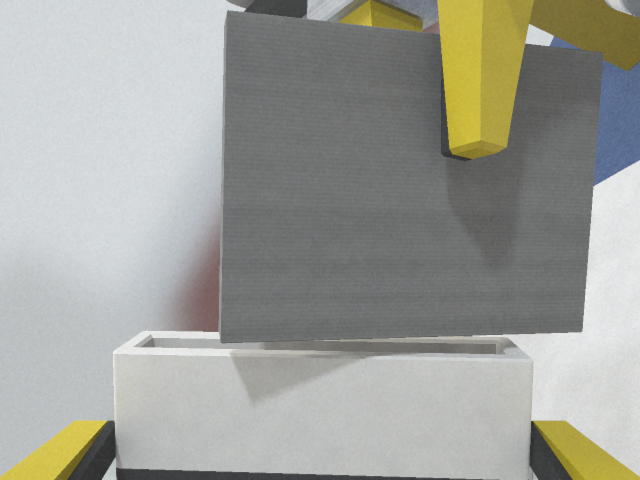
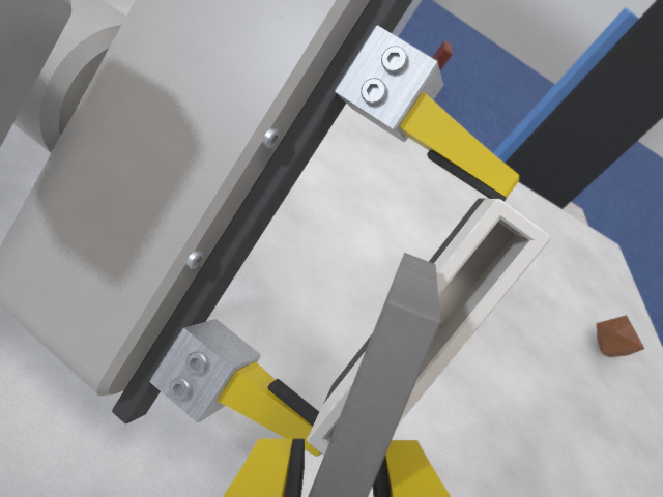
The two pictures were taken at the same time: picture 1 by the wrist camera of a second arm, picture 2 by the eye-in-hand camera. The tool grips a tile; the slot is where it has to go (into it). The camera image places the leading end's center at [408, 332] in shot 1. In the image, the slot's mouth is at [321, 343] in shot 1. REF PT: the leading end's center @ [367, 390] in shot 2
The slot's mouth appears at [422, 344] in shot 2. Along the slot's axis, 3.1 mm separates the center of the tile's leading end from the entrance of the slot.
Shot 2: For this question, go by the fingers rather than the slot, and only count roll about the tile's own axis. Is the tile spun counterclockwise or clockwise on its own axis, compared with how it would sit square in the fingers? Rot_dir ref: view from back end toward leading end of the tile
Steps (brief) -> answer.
Across its leading end, its midline runs from [352, 384] to [381, 396]
Square in the fingers, that would run from [351, 389] to [382, 391]
So it's rolled about 20° clockwise
Answer: Clockwise
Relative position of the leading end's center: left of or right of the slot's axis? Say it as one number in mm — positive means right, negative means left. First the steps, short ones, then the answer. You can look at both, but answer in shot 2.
Leading end at [367, 390], slot at [422, 344]
Gap along the axis ≈ 3.1 mm
Pushed straight in, it lands at [368, 385]
Its miss has a component of 47.8 px left
Scale that way ≈ 4.81 px/mm
Offset = 47.8 / 4.81 = 9.9 mm
Answer: -9.9
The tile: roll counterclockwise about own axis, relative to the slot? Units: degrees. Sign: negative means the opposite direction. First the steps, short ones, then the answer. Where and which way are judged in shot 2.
Across its leading end, its midline runs from [352, 384] to [381, 396]
Matched to the slot, that would run from [354, 380] to [379, 400]
So it's rolled about 16° counterclockwise
Answer: 16
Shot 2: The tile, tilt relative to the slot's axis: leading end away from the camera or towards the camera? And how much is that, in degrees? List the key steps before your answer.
If it were straight, the tile would be seen about 21° from end-on
It's seen about 22° from end-on
Its back end leans 22 - 21 = 1° away from the camera, so its leading end points towards the camera
Answer: Towards, 1°
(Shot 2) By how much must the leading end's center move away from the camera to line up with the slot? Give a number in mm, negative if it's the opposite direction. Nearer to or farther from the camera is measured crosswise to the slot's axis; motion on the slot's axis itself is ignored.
-10.6
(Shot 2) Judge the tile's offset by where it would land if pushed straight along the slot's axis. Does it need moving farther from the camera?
No.
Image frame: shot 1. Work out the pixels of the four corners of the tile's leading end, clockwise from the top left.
[218, 331], [556, 323], [582, 332], [220, 343]
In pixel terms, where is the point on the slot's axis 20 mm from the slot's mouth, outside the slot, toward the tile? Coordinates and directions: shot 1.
[322, 224]
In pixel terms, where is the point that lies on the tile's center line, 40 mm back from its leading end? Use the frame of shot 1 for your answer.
[420, 76]
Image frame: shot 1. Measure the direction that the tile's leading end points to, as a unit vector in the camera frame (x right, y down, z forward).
[-0.03, 1.00, 0.08]
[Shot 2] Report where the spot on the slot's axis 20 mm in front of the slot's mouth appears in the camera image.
[423, 376]
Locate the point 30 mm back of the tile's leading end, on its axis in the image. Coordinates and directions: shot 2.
[346, 462]
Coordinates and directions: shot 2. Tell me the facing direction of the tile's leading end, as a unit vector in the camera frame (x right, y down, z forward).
[0.17, -0.12, 0.98]
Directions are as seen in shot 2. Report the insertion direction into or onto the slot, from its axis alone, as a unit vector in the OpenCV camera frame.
[0.16, -0.10, 0.98]
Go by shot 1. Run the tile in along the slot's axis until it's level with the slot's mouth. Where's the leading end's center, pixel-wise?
[408, 351]
